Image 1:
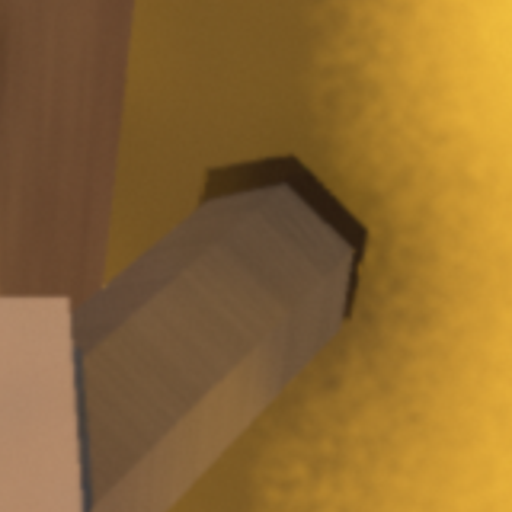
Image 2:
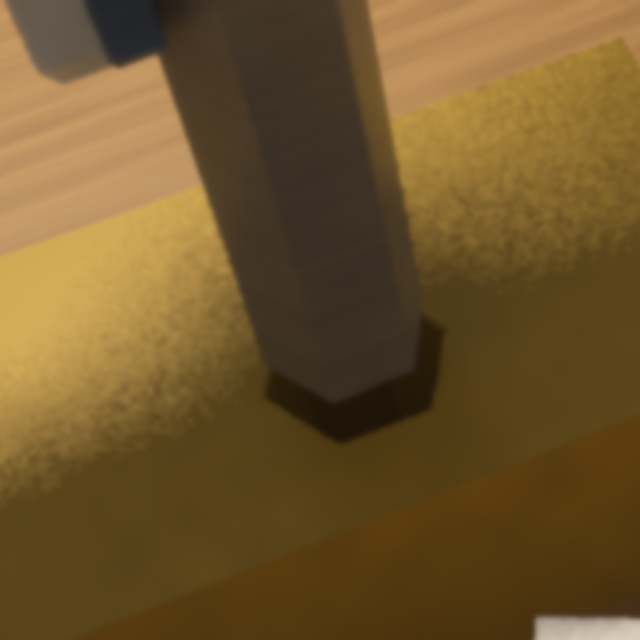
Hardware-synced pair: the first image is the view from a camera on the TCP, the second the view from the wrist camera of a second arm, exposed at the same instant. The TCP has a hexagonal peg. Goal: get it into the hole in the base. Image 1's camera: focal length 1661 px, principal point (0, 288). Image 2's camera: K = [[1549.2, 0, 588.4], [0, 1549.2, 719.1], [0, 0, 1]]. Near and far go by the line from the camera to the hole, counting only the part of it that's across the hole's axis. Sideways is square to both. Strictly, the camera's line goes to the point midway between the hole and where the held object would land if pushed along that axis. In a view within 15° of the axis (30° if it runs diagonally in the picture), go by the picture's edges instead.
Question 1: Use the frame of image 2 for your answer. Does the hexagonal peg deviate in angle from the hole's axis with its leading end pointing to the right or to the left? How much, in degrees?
0.0°
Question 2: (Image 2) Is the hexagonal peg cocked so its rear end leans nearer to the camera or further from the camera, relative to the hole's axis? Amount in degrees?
0.0°
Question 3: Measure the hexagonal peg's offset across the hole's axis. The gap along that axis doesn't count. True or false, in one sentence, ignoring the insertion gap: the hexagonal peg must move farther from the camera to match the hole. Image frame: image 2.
False, it must not move farther from the camera.
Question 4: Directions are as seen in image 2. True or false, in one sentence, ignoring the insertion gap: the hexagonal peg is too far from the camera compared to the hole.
True, it is too far from the camera.
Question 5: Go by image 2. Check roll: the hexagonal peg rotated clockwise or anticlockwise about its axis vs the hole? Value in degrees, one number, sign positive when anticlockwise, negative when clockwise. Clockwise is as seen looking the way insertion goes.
2.2
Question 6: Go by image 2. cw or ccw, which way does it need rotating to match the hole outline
cw
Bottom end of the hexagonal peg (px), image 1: (273, 263)
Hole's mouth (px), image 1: (276, 244)
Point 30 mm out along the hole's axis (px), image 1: (131, 376)
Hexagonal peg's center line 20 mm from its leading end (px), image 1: (179, 351)
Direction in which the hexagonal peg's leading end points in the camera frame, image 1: [0.57, -0.43, 0.70]
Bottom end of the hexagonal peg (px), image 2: (344, 332)
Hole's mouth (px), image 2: (355, 362)
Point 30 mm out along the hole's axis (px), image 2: (304, 166)
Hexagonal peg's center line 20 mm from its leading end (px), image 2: (310, 203)
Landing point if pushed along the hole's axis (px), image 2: (350, 352)
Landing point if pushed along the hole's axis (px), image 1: (289, 249)
